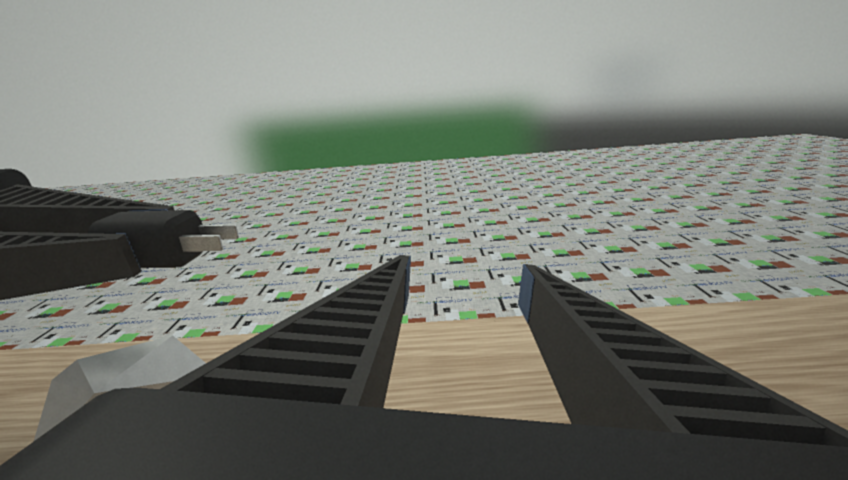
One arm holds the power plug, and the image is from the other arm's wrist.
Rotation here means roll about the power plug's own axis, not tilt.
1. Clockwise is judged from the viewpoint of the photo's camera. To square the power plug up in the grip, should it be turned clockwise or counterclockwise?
Counterclockwise
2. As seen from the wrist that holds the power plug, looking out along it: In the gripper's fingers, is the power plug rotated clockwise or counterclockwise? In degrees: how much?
Counterclockwise, 5 degrees
